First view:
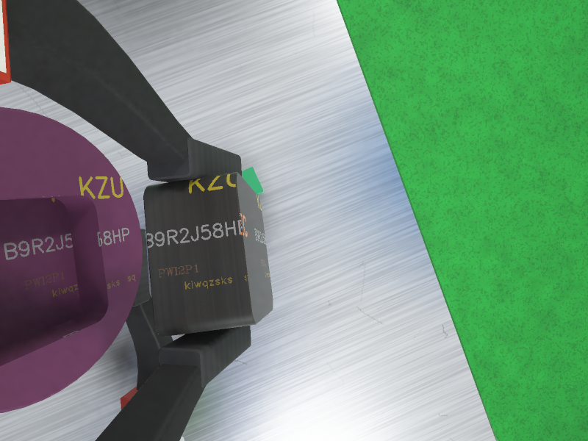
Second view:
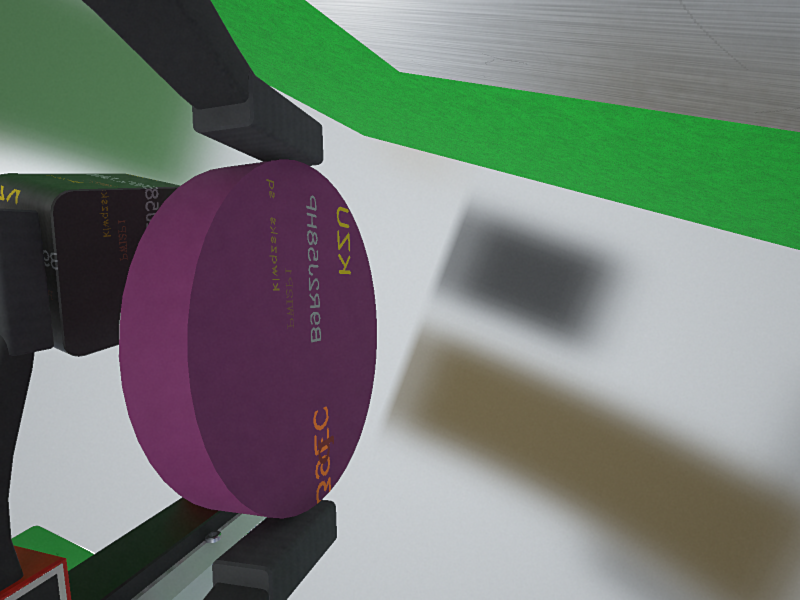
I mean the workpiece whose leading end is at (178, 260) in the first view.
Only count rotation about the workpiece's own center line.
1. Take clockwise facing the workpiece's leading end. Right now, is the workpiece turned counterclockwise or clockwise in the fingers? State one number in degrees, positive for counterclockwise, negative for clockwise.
8
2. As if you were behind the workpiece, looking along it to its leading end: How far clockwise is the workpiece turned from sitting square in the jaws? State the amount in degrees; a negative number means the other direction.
8
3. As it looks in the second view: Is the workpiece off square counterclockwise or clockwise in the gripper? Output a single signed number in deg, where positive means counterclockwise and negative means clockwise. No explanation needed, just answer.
8
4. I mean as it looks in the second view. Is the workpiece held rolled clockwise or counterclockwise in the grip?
Counterclockwise
